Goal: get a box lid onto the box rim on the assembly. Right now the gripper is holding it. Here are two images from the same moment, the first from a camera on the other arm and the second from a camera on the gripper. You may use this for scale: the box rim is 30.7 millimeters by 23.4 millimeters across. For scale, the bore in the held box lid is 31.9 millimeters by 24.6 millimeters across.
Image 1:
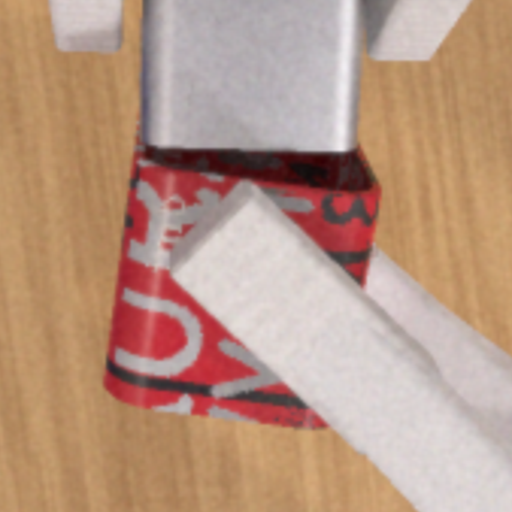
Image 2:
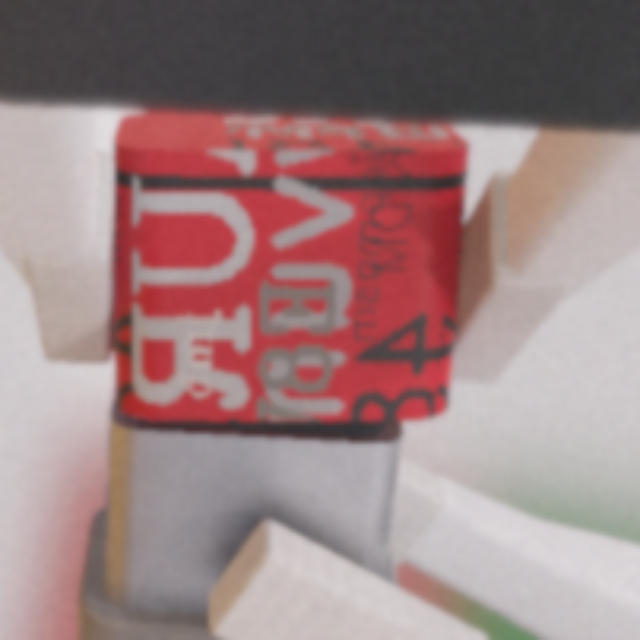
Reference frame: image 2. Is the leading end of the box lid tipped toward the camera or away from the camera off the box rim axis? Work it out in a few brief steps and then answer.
If it were straight, the box lid would be seen about 66° from end-on
It's seen about 72° from end-on
Its tail end leans 72 - 66 = 6° away from the camera, so its leading end points toward the camera
So: toward
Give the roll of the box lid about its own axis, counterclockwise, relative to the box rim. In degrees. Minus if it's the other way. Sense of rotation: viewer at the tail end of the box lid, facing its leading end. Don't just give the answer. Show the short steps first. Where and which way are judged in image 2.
Across its leading end, its midline runs from (118, 378) to (434, 380)
Matched to the box rim, that would run from (118, 377) to (435, 381)
So it's rolled about 1° counterclockwise
So: 1
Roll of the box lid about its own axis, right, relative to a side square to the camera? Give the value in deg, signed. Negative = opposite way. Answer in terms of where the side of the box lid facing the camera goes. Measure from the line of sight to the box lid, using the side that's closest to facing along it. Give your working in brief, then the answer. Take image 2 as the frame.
Across its leading end, its midline runs from (118, 378) to (434, 380)
Square to the camera, that would run from (119, 374) to (436, 384)
So it's rolled about 4° right
So: 4
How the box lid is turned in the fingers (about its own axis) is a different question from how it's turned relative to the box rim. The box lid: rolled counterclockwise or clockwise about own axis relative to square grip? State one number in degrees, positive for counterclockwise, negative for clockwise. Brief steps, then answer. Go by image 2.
Across its leading end, its midline runs from (118, 378) to (434, 380)
Square in the fingers, that would run from (118, 378) to (434, 380)
So it's rolled about 0°
So: 0
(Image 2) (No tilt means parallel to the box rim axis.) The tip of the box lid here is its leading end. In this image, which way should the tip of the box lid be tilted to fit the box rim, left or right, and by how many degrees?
Left, 3 degrees
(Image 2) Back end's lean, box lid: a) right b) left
b
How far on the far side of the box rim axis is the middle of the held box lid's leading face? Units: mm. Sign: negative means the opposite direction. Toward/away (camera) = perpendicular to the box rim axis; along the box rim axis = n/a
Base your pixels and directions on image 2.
-1.2
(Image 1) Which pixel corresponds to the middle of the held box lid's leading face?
(252, 140)
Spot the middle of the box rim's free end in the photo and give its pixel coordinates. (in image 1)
(239, 119)
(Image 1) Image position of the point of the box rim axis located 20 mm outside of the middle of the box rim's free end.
(232, 284)
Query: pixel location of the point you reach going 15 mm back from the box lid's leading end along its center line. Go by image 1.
(233, 262)
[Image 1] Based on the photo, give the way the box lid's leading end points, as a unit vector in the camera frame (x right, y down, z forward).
[0.13, -0.96, -0.24]
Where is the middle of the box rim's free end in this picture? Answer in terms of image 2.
(254, 389)
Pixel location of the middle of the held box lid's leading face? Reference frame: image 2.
(276, 379)
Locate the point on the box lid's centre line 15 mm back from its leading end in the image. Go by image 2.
(280, 242)
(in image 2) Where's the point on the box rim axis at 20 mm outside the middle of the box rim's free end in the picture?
(269, 212)
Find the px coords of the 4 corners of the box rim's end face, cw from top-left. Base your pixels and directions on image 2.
(122, 340), (384, 355), (408, 446), (106, 428)
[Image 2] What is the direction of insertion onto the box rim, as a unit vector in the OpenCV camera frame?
[-0.04, 0.89, 0.45]
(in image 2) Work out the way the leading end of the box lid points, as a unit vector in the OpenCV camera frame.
[0.00, 0.93, 0.36]
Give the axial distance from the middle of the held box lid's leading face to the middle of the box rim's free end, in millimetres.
2.0 mm
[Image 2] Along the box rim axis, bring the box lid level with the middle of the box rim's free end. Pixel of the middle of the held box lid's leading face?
(274, 395)
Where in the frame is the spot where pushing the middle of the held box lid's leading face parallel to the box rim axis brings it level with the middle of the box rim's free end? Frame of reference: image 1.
(252, 123)
